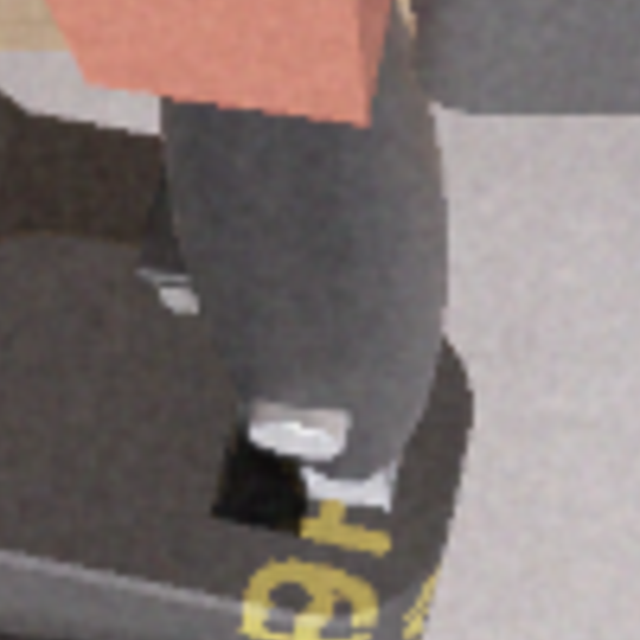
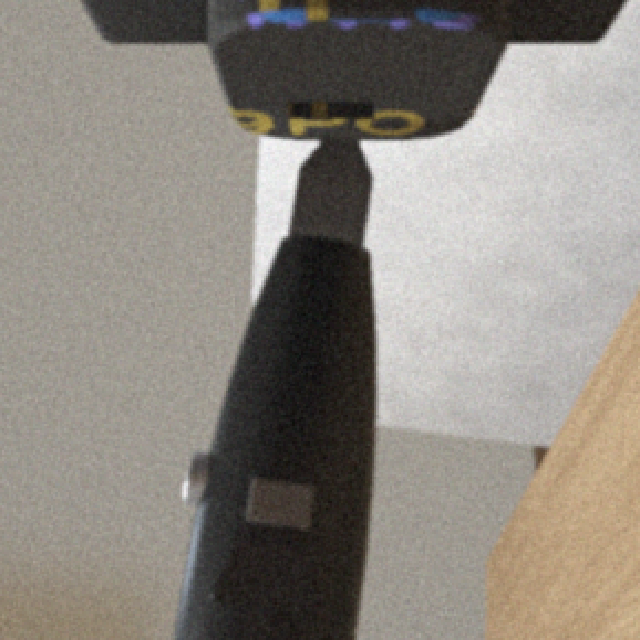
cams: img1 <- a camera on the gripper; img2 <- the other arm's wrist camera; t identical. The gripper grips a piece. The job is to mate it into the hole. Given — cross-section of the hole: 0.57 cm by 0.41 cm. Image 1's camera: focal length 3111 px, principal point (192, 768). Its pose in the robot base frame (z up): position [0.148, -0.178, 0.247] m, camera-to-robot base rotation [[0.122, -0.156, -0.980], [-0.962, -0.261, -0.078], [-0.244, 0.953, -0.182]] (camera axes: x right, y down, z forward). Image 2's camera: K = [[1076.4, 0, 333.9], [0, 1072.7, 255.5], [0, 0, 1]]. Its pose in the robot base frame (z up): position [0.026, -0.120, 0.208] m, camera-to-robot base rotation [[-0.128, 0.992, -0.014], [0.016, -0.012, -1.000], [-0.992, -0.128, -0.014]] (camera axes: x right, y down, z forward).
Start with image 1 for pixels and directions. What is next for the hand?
Tilt the piece's tail end 6.5° right and 8.1° farther from the camera, pivoting on its tip. Move the piece 4.2 mm left. Then push it straight in.
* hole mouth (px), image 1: (268, 469)
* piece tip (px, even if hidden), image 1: (364, 463)
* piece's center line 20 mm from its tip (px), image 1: (333, 313)
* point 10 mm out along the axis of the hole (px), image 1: (279, 372)
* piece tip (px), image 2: (342, 143)
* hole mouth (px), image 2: (331, 110)
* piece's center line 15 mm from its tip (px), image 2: (308, 357)
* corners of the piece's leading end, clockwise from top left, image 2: (325, 136), (359, 141), (359, 149), (325, 144)
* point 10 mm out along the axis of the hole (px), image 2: (331, 263)
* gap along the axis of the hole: 1.1 mm
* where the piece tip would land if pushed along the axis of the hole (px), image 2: (342, 127)
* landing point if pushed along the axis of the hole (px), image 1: (362, 473)

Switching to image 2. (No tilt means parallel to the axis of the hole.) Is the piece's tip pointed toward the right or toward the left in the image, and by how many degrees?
Toward the right, 8.4°

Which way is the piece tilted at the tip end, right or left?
Right

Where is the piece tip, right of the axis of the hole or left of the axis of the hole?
right

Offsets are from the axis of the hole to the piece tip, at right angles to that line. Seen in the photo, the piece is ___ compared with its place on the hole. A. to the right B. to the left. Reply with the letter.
A
